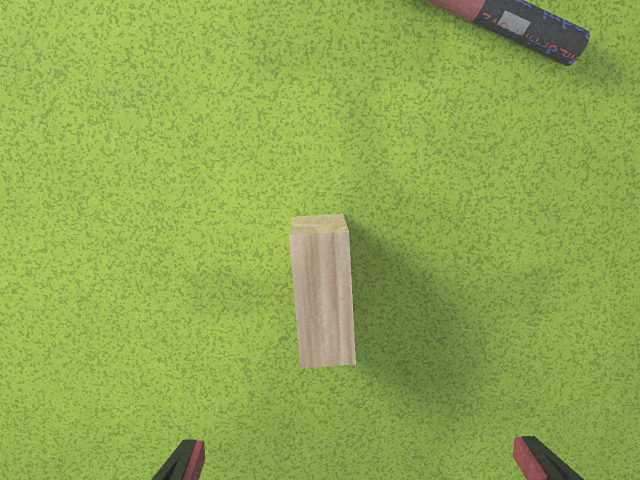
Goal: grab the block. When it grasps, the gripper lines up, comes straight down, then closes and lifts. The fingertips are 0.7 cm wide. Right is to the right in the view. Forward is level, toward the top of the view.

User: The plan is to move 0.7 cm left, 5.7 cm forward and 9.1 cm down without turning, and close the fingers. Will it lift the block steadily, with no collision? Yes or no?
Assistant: No
